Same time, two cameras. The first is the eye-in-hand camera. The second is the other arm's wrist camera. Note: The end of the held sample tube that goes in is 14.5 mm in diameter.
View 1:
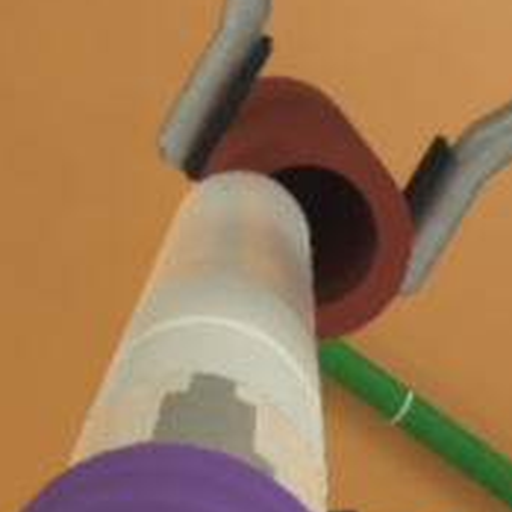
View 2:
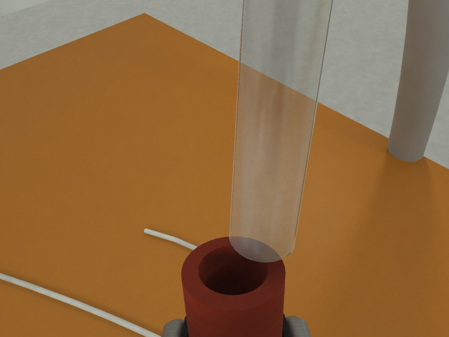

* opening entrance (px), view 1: (306, 235)
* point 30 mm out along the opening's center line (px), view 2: (228, 137)
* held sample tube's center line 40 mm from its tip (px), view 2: (281, 52)
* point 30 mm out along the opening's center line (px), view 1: (334, 305)
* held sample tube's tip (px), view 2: (261, 242)
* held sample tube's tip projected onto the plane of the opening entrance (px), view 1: (238, 231)
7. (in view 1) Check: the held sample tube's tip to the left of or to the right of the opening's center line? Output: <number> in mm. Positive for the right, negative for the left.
-7.3
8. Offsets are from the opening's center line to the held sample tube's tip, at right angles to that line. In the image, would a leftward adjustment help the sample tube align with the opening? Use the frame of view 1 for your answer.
No
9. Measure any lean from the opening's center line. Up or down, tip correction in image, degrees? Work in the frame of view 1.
Up 2°
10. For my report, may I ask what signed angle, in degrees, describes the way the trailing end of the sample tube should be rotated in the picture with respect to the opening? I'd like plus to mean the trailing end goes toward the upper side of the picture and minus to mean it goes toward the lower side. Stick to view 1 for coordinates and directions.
-2°
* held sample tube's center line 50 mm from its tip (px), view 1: (220, 356)
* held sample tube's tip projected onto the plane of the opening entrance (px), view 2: (261, 256)
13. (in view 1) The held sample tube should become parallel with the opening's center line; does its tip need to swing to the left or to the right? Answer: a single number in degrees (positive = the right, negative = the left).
-4
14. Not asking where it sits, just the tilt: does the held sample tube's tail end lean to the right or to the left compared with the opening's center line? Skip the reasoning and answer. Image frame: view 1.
left
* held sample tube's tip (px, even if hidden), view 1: (240, 239)
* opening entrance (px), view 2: (233, 267)
